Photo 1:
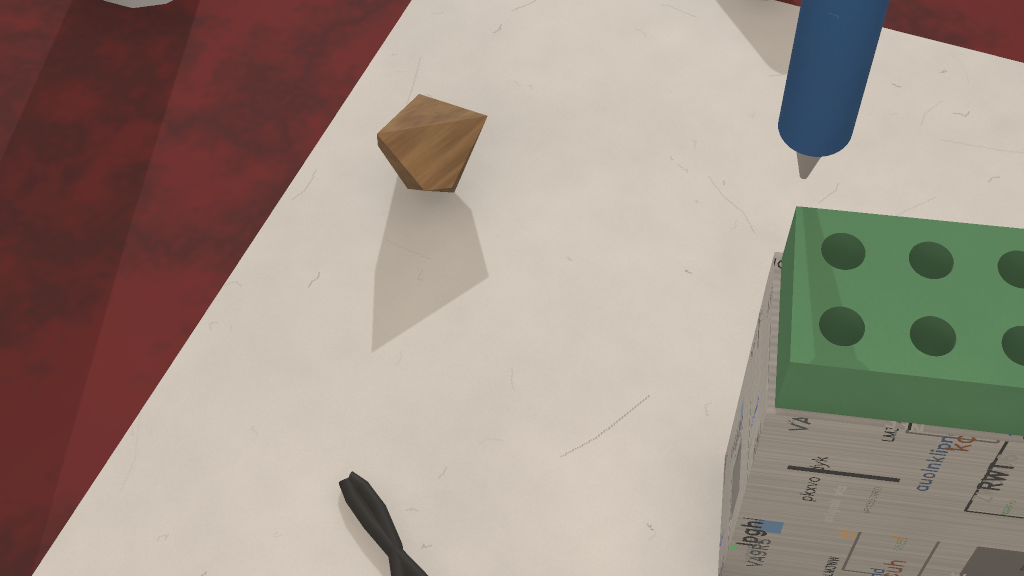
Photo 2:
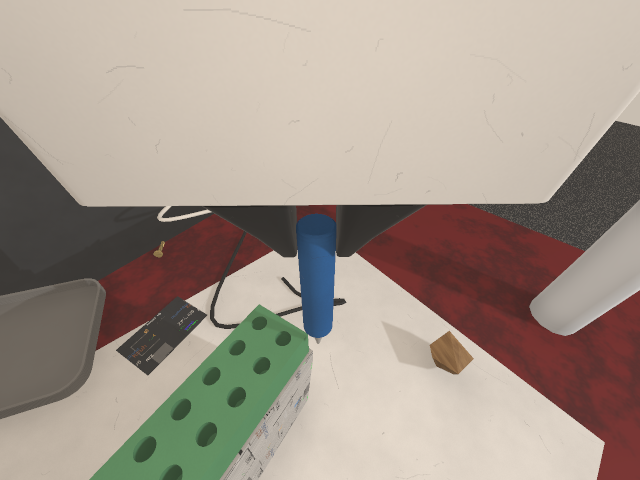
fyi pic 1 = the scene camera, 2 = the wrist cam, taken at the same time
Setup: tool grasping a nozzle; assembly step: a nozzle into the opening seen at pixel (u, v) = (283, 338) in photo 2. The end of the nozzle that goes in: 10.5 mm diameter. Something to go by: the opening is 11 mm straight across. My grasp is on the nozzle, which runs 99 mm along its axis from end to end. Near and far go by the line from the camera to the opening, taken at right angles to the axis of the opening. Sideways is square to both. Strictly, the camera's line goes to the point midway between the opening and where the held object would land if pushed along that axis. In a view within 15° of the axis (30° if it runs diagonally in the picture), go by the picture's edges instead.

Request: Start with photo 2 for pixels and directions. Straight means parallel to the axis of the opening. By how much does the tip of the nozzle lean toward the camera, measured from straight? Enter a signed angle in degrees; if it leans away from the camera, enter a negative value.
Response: 2°
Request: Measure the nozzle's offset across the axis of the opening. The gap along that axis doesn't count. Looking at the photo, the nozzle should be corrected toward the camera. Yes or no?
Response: No
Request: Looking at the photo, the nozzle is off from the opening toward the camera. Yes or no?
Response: Yes
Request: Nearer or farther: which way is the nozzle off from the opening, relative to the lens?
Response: Nearer
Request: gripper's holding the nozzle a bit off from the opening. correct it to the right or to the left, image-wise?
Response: to the left
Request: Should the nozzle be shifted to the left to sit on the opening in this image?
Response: Yes
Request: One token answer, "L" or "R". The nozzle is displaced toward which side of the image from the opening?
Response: R
